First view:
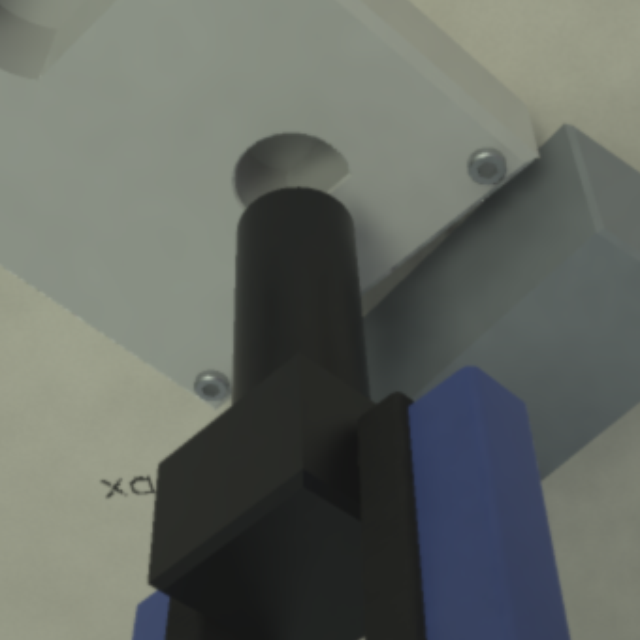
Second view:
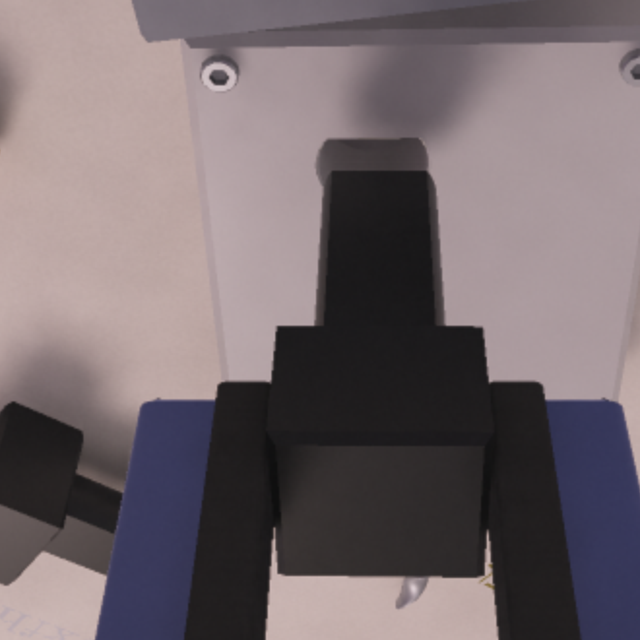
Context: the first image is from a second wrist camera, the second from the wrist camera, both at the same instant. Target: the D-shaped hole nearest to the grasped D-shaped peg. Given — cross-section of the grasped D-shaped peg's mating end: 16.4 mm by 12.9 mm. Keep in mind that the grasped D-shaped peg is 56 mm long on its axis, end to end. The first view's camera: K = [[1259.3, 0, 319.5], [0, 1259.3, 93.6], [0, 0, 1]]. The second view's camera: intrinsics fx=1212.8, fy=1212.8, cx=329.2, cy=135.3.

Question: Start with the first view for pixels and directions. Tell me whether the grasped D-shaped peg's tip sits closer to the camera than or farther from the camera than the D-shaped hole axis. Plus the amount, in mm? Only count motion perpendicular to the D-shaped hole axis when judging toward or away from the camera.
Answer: farther, 1.8 mm
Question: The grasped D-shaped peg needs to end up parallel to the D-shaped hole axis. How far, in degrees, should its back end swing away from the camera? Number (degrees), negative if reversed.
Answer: -1.3
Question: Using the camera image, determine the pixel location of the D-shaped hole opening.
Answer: (292, 183)
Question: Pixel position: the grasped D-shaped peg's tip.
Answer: (295, 234)
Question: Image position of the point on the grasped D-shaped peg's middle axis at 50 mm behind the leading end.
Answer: (306, 537)
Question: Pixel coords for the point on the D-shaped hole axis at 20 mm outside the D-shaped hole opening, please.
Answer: (288, 272)
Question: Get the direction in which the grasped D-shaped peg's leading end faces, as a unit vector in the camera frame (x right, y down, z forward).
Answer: [-0.04, -0.54, 0.84]
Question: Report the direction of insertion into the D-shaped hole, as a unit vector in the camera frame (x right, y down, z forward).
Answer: [0.01, -0.52, 0.85]
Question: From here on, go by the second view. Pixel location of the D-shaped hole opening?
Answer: (373, 165)
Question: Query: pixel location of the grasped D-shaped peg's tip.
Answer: (379, 197)
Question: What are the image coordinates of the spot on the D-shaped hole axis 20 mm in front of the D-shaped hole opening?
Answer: (374, 255)
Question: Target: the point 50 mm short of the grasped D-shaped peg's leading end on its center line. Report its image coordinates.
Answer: (380, 471)
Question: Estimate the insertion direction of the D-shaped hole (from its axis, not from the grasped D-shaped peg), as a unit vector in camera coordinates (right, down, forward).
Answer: [0.02, -0.60, 0.80]
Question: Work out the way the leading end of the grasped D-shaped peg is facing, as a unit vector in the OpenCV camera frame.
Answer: [0.03, -0.56, 0.83]
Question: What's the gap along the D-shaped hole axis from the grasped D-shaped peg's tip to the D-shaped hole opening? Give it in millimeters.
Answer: 9.6 mm
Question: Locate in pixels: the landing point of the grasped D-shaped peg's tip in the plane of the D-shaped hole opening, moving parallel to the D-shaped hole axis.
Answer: (378, 156)
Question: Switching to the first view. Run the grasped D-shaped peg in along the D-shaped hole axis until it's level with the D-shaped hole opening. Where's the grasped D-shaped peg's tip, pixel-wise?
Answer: (297, 193)
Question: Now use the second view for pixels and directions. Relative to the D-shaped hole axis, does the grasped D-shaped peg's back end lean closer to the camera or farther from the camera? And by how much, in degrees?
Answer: closer, 2.8°
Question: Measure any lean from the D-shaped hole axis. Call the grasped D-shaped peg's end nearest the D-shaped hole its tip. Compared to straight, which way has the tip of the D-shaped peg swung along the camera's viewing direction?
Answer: Away from the camera
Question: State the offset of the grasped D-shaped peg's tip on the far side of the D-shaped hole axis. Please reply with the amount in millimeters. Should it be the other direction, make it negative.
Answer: -1.8
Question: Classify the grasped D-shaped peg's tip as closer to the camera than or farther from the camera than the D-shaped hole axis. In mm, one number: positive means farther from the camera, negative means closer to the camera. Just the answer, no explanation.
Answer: -1.8
